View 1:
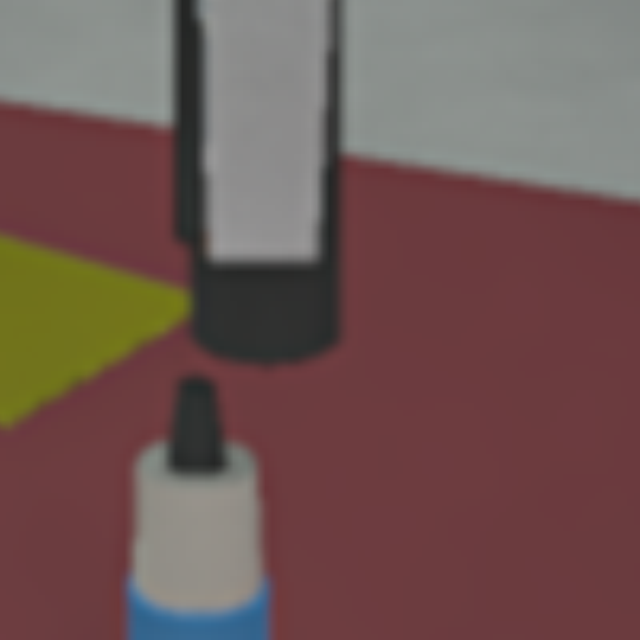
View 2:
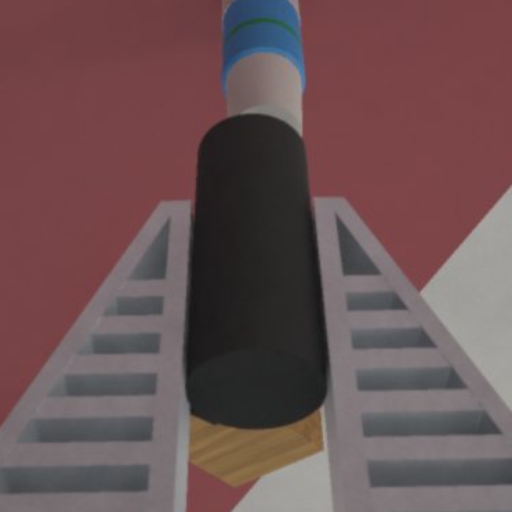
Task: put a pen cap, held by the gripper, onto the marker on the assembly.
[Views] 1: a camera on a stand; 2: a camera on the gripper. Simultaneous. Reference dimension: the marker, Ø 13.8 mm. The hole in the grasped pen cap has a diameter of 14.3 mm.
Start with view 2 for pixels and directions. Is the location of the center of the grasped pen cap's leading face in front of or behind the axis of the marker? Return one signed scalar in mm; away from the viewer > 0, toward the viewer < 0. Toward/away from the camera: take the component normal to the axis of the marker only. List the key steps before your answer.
View 2: leading end at (251, 155), marker at (267, 172)
View 1: leading end at (265, 334), marker at (196, 383)
Let g be the gap along the axis, d the offset away from view 2's camera, and s the offset to the right in view 2
s ≈ -2.3 mm
In view 2 it looks -2.6 mm out along the axis: 0.66 g + 0.75 d + 0.01 s = -2.6
In view 1 it looks 5.3 mm out along the axis: 0.9 g - 0.02 d - 0.44 s = 5.3
Solving: g = 4.6 mm, d = -7.5 mm
Answer: -7.5
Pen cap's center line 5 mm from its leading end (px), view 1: (265, 292)
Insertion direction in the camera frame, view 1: [0.08, 0.92, 0.38]
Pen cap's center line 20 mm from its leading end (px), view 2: (253, 252)
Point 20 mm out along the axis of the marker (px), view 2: (271, 264)
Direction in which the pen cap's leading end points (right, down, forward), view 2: [0.00, -0.71, 0.71]
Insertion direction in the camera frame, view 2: [-0.01, -0.71, 0.71]
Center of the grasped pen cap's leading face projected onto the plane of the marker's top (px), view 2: (251, 136)
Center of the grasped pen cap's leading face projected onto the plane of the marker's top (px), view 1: (265, 373)

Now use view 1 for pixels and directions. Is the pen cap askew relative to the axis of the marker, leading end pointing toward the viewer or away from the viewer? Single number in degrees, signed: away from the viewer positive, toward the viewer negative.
0
